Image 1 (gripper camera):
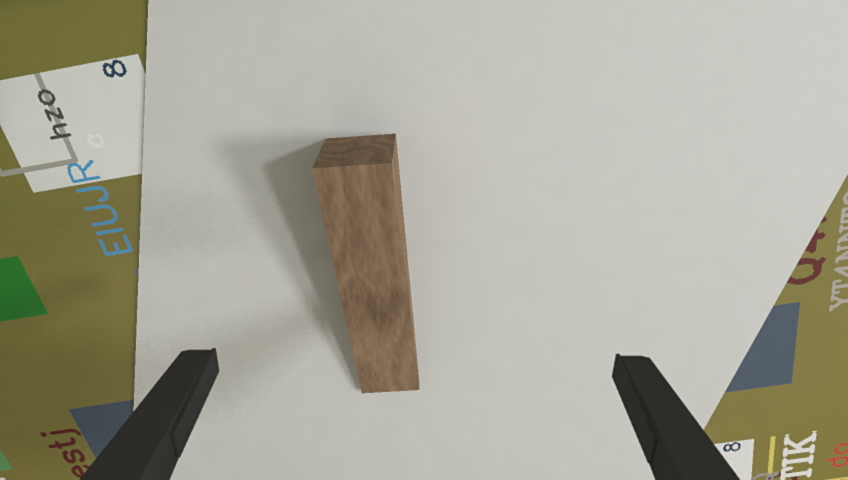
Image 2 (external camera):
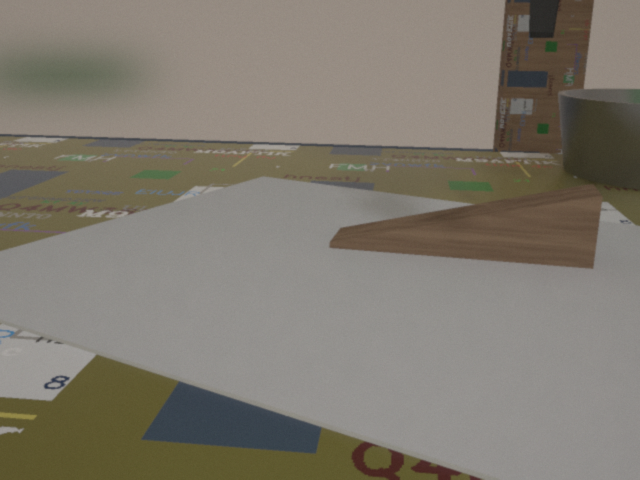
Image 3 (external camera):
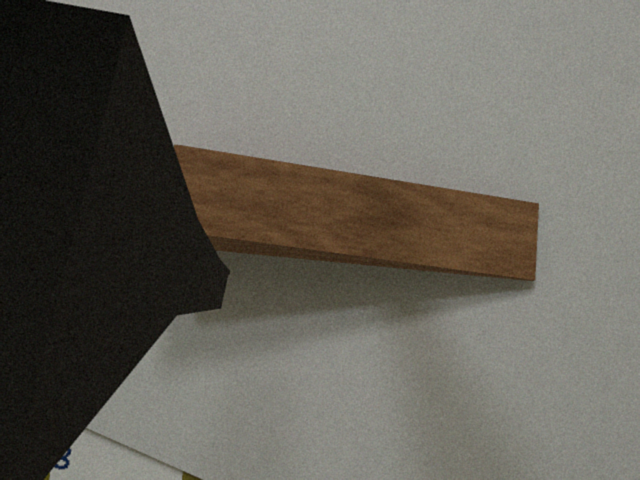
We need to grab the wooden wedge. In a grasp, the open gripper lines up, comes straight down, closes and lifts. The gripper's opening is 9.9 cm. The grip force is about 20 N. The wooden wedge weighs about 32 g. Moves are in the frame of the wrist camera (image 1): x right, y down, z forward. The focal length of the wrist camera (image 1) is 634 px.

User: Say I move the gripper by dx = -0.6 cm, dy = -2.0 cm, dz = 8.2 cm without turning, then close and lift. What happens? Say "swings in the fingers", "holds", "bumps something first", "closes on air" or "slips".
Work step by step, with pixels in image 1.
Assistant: Open fingertips: [273, 264] and [534, 268]
Their height above the table: 1.3 cm
Way in: clear.
The fingers overlap it by 0.9 cm from their tips.
Width at the pads: 2.6 cm
Once gripped, the pads press on it about 5° from head-on.
Weight: about 32 g
Center of mass: [371, 251], 0.5 cm horizontally from the middle of where it's gripped
The pads can hold that.
Answer: holds

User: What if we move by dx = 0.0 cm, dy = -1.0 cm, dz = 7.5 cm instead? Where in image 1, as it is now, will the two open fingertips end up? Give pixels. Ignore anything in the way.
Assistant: [284, 293] and [552, 297]

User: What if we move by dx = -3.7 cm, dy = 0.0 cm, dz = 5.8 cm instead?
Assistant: [163, 327] and [454, 331]

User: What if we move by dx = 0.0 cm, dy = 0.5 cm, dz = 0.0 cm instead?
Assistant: [218, 380] and [613, 386]
